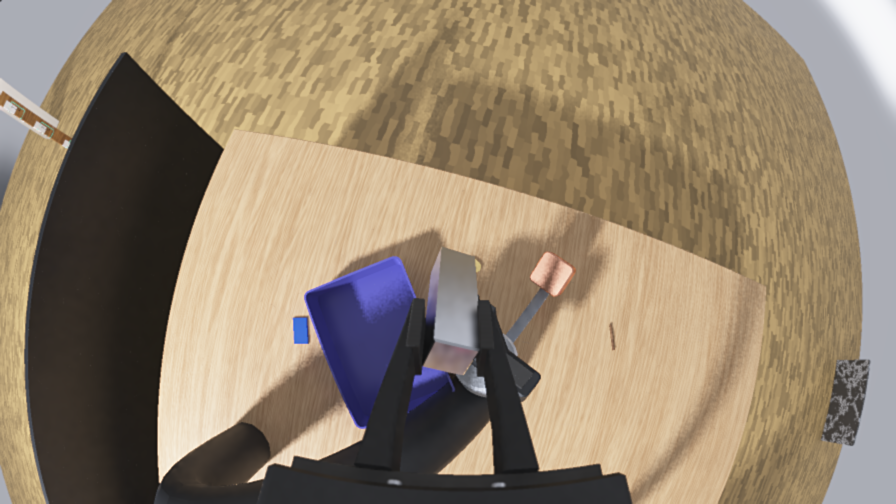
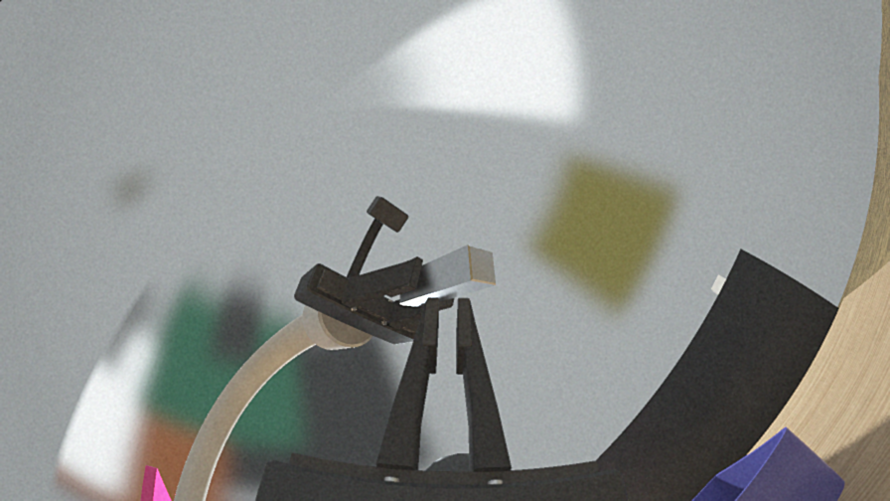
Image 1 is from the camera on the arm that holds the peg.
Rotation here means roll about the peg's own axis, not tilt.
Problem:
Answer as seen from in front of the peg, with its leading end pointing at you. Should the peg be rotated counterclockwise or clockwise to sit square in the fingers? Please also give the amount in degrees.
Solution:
18 deg clockwise

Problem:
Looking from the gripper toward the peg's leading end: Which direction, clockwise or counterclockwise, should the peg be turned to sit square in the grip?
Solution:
counterclockwise

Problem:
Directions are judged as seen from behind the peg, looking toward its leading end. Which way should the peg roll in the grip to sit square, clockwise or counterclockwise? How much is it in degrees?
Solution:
18 deg counterclockwise

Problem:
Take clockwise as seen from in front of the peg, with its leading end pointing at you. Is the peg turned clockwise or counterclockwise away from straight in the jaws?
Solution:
counterclockwise
